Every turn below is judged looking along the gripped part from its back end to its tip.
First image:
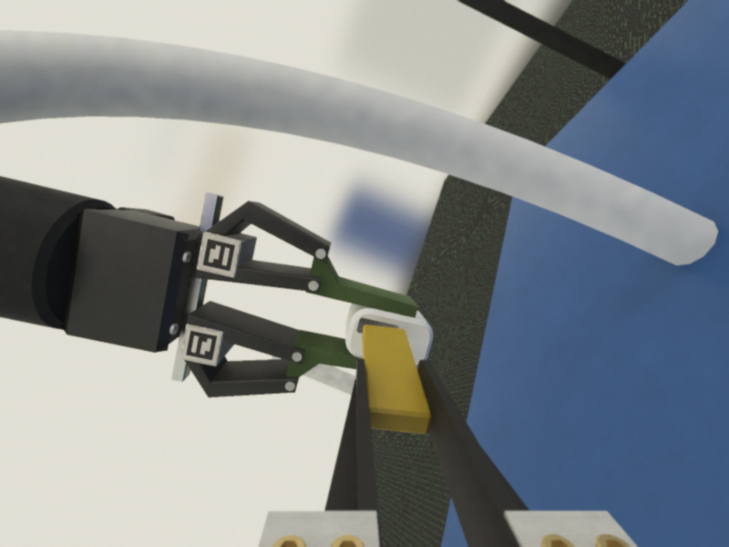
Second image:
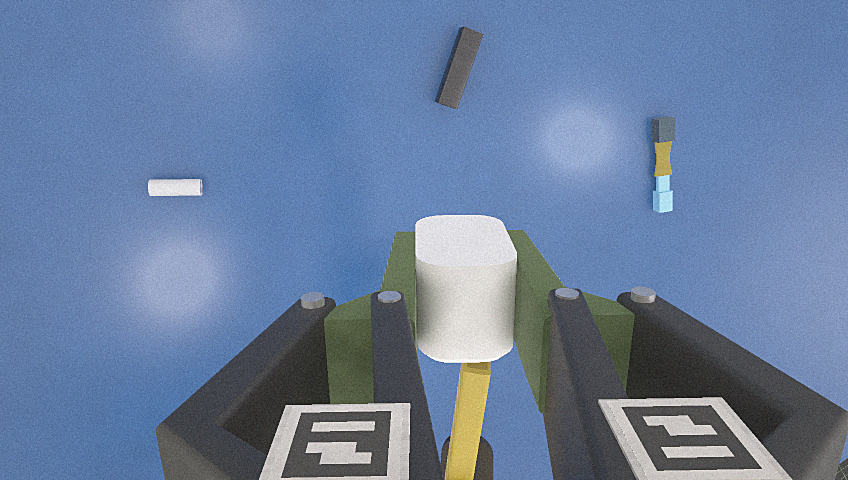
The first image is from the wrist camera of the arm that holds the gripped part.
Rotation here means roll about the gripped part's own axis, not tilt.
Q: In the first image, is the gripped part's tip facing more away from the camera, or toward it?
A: away
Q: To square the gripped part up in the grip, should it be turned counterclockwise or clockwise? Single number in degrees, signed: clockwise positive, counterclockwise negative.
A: -6
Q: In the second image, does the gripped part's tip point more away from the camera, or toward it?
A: toward
